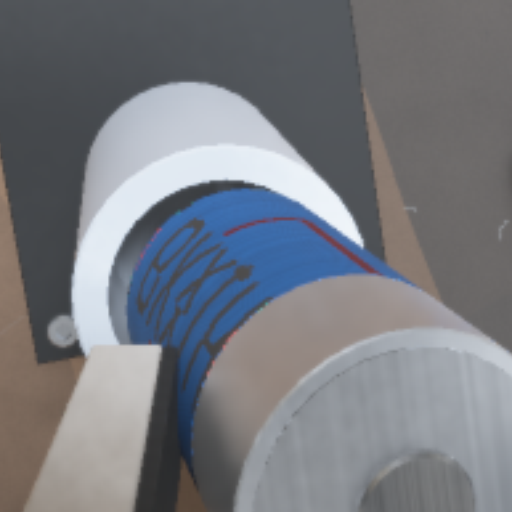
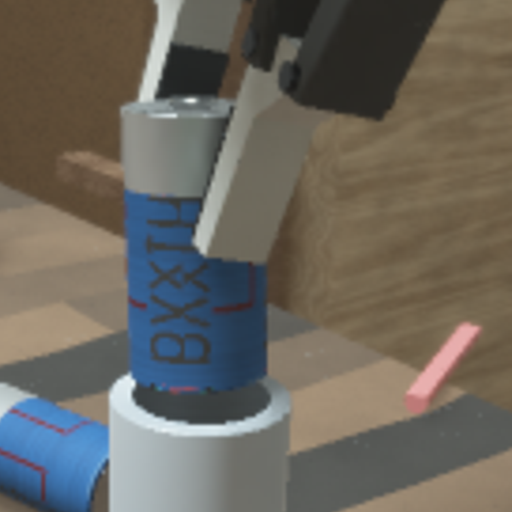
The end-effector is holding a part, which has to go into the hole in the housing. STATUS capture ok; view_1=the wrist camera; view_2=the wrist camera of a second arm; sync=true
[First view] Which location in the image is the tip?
[240, 301]
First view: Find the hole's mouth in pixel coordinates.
[223, 292]
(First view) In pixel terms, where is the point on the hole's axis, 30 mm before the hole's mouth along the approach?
[256, 391]
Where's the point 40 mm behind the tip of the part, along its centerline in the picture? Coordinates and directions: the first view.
[363, 449]
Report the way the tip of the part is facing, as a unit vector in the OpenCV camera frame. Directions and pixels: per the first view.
[-0.27, -0.09, 0.96]
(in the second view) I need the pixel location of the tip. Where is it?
[198, 374]
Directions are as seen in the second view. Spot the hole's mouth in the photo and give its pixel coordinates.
[201, 395]
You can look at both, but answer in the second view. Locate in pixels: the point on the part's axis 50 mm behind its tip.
[193, 105]
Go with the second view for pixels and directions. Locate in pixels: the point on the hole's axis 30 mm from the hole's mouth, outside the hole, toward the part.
[206, 243]
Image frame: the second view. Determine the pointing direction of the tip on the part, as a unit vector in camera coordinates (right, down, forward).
[0.00, 0.95, 0.31]
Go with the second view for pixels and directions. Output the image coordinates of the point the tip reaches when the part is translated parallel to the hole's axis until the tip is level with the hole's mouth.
[198, 392]
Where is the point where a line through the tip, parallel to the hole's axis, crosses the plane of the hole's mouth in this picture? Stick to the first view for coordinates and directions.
[236, 291]
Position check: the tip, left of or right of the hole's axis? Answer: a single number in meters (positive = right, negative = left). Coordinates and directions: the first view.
0.0015
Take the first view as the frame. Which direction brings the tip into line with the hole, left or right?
left
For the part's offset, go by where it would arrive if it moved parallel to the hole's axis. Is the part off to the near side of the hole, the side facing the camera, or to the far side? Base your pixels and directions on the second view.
far
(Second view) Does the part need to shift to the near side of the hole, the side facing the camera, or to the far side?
near
